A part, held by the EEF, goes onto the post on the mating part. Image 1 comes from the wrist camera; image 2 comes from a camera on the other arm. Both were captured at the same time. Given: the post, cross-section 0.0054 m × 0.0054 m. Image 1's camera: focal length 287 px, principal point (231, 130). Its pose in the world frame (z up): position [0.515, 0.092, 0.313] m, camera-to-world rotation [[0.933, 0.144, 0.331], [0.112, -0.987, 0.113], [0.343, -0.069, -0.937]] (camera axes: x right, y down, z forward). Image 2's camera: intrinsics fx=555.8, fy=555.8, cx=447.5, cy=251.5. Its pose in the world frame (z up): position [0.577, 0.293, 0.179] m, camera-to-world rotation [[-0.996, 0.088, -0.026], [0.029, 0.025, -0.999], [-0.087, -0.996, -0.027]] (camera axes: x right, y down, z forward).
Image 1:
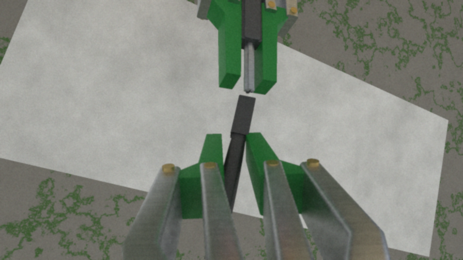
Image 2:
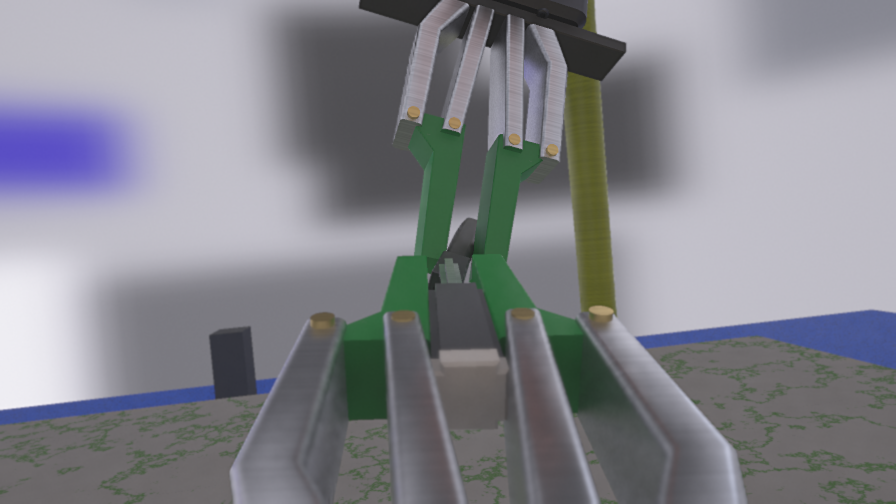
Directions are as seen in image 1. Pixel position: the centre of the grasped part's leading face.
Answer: (246, 100)
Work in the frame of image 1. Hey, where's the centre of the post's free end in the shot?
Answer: (249, 91)
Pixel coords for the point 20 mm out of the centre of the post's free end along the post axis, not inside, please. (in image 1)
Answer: (249, 125)
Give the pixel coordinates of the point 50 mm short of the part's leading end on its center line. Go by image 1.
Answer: (228, 184)
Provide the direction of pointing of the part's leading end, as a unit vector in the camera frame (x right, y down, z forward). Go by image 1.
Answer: [0.21, -0.90, 0.38]
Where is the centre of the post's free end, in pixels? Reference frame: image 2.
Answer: (448, 266)
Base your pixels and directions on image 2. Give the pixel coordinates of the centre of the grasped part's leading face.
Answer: (443, 290)
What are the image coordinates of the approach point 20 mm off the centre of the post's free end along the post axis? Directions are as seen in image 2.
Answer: (445, 248)
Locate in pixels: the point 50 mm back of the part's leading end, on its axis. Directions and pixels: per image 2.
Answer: (462, 246)
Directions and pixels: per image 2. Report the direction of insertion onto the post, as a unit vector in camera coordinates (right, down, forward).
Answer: [0.05, 0.28, -0.96]
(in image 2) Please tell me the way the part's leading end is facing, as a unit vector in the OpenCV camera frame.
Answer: [-0.14, 0.27, -0.95]
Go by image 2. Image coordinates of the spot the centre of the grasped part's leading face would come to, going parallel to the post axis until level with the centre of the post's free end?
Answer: (443, 291)
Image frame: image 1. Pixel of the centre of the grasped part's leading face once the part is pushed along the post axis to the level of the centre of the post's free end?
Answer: (246, 98)
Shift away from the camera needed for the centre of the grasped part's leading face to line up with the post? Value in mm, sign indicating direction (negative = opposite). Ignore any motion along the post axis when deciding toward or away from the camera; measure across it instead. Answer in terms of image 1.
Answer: -7.6
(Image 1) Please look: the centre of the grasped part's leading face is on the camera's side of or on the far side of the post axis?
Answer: far side
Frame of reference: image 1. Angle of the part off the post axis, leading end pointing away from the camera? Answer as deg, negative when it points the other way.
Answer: 3.1
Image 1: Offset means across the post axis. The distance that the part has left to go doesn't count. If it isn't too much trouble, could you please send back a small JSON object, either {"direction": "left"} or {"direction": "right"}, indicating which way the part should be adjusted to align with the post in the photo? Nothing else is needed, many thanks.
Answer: {"direction": "right"}
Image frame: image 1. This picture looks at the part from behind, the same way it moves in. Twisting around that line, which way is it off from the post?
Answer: Counterclockwise.
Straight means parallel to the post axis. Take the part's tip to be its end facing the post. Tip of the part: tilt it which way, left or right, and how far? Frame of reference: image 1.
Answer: 10.6° to the left
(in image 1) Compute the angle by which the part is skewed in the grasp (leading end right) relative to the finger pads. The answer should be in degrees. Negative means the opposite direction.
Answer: 14.5
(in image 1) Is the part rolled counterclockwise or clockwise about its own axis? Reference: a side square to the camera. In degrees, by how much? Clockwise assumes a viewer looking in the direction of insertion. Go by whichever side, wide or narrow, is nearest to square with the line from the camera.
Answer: Hard to tell from this view: probably between 7.0 degrees clockwise and 21.0 degrees counterclockwise. A closer look or another angle would help.
